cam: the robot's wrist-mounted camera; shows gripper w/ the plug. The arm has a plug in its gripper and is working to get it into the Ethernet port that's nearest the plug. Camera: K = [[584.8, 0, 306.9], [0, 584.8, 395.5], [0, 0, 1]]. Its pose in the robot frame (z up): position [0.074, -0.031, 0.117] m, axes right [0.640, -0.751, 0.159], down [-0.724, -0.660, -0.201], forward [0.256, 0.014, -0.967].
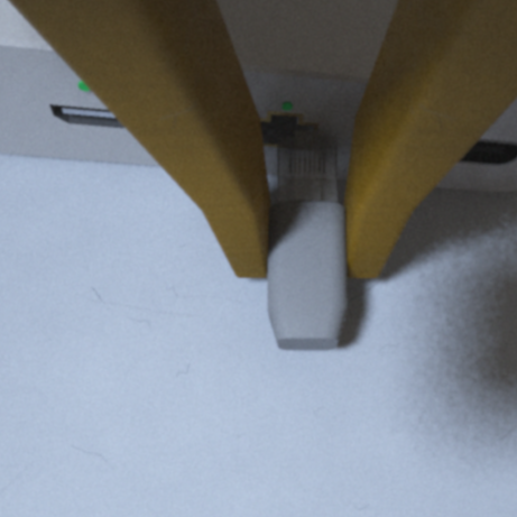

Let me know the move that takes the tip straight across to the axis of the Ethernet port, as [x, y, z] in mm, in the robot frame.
[-3.6, 4.1, 2.5]
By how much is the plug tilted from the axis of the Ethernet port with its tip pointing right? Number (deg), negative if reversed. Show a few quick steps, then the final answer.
Tip at [307, 146]
30 mm back along its center line: [307, 287]
If it were straight, that would be at [309, 285]
The difference has a component of 2.0 px left
At about 5.17 px/mm, that's 2.0 / 5.17 = 0.4 mm
Its back end leans asin(0.4 / 30) = 1° that way, so its tip points right
=> 1
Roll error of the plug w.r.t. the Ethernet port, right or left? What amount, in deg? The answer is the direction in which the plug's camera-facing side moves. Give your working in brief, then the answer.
Across its tip, its midline runs from [278, 146] to [335, 146]
Matched to the Ethernet port, that would run from [278, 143] to [335, 148]
So it's rolled about 9° left
=> 9° left
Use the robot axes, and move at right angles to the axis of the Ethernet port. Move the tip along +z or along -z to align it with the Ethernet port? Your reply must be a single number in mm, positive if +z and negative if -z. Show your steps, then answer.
Move right ≈ -5.1 mm, along [0.65, -0.74, 0.14]
Move to the far side ≈ -3.3 mm, along [0.10, -0.11, -0.99]
z: -5.1 × 0.14 + -3.3 × -0.99 = 2.6 mm
=> 2.6
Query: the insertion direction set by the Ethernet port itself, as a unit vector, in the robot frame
[0.75, 0.66, 0.00]
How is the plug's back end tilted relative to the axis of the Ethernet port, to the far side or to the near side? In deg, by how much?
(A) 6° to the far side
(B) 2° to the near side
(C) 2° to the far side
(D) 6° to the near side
C
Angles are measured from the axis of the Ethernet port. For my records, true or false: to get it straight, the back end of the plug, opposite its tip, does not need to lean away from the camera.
True
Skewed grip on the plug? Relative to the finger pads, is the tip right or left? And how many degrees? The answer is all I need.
0°
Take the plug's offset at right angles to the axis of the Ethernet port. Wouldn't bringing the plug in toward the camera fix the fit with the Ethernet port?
Yes
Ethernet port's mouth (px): [281, 134]
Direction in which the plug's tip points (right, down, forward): [0.00, -0.99, 0.17]
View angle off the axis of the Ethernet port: 54°
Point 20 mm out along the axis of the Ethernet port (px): [282, 227]
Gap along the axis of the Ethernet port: 0.3 mm
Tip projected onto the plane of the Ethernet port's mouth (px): [307, 144]
